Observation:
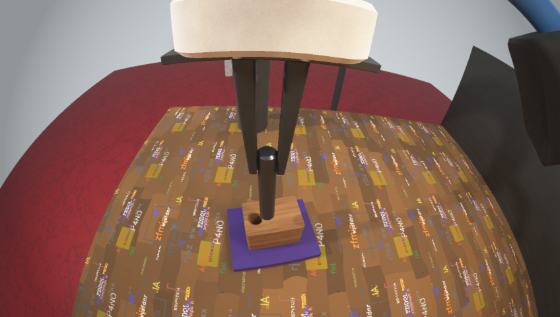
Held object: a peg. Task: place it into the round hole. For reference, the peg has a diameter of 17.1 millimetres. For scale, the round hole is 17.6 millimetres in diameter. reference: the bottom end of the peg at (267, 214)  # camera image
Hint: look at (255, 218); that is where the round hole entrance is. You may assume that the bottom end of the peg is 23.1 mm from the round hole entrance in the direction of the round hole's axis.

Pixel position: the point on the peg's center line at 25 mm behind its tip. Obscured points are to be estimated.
(267, 203)

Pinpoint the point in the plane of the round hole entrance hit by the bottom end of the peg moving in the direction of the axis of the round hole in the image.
(267, 223)

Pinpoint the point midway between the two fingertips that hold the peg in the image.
(266, 169)

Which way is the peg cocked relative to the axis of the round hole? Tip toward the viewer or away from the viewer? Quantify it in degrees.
0°

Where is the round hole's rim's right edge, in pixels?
(262, 218)

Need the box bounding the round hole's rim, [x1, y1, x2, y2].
[249, 212, 262, 224]

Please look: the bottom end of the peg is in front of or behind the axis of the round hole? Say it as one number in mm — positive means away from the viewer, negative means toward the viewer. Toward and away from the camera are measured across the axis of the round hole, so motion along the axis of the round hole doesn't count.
-8.9

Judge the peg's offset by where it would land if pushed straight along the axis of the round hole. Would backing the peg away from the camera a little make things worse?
No

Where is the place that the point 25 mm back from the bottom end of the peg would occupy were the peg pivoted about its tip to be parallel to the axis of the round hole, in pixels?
(267, 203)

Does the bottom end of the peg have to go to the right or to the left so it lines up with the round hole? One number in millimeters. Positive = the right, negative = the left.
-14.1

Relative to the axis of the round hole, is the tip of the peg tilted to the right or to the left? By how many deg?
1° right
